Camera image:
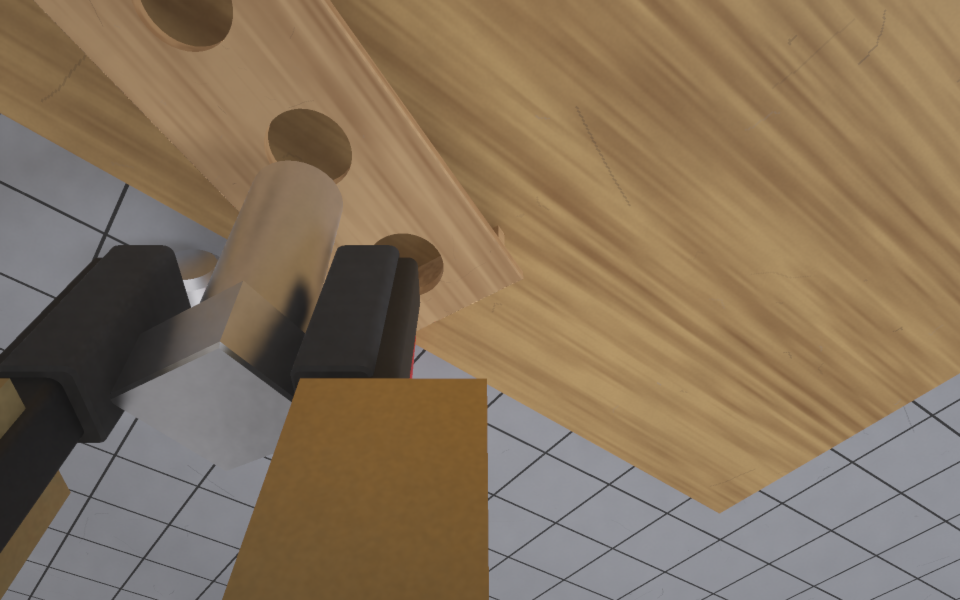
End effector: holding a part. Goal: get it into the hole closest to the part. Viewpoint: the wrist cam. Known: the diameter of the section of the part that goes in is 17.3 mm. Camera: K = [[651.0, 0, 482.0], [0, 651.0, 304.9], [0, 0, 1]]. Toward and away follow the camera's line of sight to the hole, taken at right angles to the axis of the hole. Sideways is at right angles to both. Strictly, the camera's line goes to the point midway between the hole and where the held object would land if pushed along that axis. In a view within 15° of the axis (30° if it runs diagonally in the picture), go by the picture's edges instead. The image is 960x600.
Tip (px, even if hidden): (299,193)
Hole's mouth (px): (308,150)
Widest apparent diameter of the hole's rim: 92 px
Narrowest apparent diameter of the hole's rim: 76 px
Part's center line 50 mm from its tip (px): (228,401)
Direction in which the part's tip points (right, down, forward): [0.01, -0.71, 0.70]
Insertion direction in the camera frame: [0.00, -0.62, 0.79]
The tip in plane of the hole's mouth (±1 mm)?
No
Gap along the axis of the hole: 9.7 mm
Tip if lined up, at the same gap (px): (297,172)
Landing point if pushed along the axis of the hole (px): (310,170)
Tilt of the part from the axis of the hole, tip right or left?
Left
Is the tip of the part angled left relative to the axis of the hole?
Yes
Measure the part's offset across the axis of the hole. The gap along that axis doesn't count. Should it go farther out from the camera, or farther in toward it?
Farther in toward the camera, 3.9 mm.
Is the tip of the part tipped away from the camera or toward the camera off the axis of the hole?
Toward
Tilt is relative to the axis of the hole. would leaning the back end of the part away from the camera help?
no
